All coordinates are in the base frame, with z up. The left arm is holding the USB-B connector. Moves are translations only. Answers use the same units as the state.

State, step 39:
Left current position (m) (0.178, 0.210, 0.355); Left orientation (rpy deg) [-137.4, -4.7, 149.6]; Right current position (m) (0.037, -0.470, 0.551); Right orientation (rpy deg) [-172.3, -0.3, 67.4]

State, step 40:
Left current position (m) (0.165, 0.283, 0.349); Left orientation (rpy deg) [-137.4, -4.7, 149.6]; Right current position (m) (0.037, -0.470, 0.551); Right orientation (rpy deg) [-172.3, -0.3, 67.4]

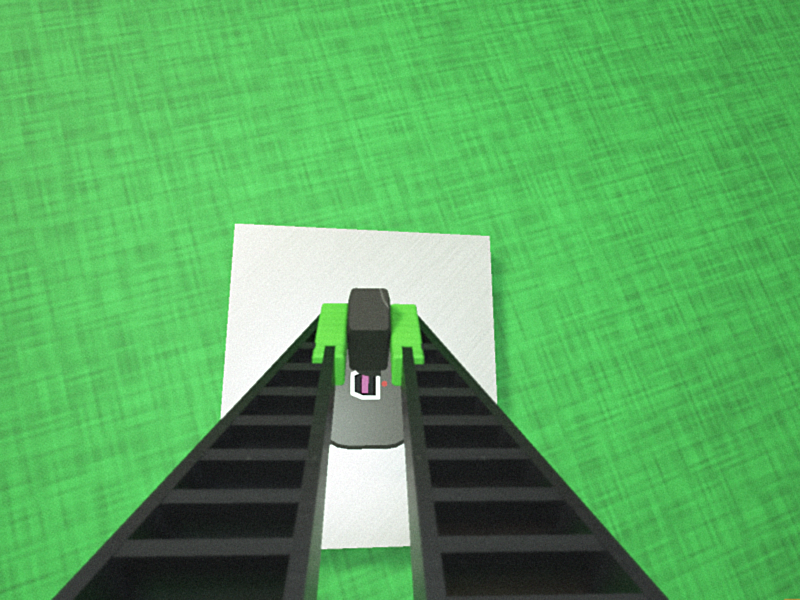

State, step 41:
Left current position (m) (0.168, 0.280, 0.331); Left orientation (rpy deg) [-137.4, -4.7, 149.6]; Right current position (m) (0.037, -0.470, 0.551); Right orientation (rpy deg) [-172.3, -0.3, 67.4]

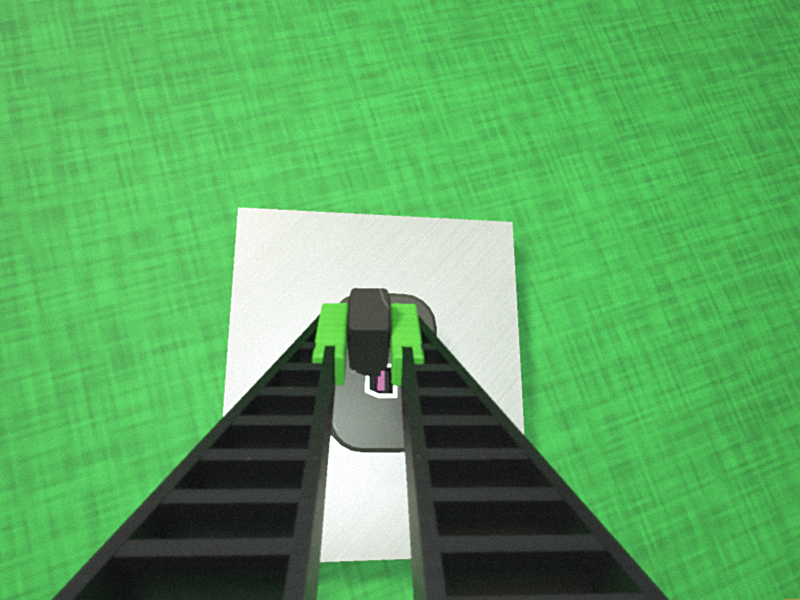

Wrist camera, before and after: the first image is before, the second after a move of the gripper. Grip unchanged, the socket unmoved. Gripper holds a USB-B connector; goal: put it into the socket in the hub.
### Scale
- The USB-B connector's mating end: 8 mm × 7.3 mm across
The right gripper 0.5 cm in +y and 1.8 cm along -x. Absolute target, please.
(0.019, -0.465, 0.551)
